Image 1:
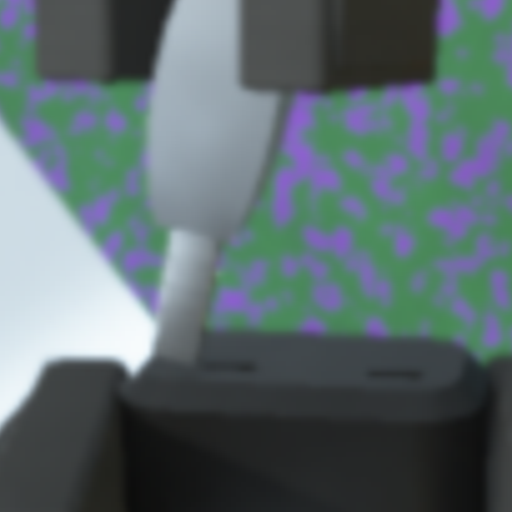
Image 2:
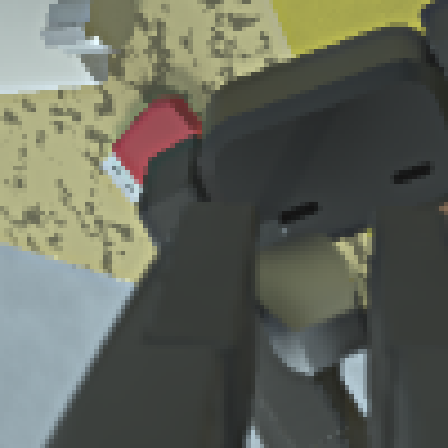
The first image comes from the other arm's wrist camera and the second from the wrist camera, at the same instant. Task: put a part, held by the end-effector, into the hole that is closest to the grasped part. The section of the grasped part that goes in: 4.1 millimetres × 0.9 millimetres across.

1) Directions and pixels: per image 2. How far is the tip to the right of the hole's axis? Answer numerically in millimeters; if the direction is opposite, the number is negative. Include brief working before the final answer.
Tip at (260, 228), hole at (299, 212)
Gap along the axis ≈ 0.6 mm
Pushed straight in, it lands at (260, 226)
Its miss has a component of 38.6 px to the left
Scale that way ≈ 9.16 px/mm
Offset = 38.6 / 9.16 = 4.2 mm
So: -4.2

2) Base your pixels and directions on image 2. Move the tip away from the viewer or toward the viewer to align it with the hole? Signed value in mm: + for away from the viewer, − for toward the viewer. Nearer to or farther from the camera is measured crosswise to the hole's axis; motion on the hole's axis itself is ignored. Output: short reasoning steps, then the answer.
Image 2: tip at (260, 228), hole at (299, 212)
Image 1: tip at (174, 357), hole at (230, 366)
Let g be the gap along the axis, d the offset away from image 2's camera, and s the offset to the right in image 2
s ≈ -4.2 mm
In image 2 it looks 1.6 mm out along the axis: 0.37 g + 0.93 d + 0.03 s = 1.6
In image 1 it looks 0.8 mm out along the axis: 0.95 g - 0.26 d - 0.16 s = 0.8
Solving: g = 0.6 mm, d = 1.6 mm
So: -1.6

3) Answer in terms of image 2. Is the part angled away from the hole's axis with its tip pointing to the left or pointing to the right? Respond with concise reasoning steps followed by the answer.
Tip at (260, 228)
30 mm back along its center line: (326, 329)
If it were straight, that would be at (258, 354)
The difference has a component of 68.0 px to the right
At about 10.97 px/mm, that's 68.0 / 10.97 = 6.2 mm
Its tail end leans asin(6.2 / 30) = 12° that way, so its tip points to the left
So: Left

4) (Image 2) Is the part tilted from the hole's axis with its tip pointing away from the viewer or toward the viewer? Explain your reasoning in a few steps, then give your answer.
Tip at (260, 228)
30 mm back along its center line: (326, 329)
If it were straight, that would be at (258, 354)
The difference has a component of 20.2 px toward the viewer
At about 9.82 px/mm, that's 20.2 / 9.82 = 2.1 mm
Its tail end leans asin(2.1 / 30) = 4° that way, so its tip points away from the viewer
So: Away

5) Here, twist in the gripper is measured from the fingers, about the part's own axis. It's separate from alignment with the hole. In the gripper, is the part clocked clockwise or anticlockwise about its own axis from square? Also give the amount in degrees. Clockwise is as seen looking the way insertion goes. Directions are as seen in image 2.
Unclear from this view: probably between 12 deg anticlockwise and 42 deg anticlockwise. A closer look or another angle would help.

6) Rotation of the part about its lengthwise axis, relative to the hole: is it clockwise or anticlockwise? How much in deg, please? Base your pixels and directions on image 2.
Can't tell exactly from this view: somewhere between 13 deg clockwise and 18 deg anticlockwise. A closer look or another angle would help.

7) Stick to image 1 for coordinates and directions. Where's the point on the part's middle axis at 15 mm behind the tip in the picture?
(209, 176)

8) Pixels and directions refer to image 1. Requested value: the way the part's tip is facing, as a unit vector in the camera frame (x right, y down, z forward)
[-0.22, 0.91, 0.34]

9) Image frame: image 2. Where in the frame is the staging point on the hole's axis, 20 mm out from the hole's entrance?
(302, 289)

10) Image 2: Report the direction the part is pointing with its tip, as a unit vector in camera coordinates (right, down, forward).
[-0.27, -0.30, 0.92]

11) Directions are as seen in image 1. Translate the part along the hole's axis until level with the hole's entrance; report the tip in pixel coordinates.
(174, 364)
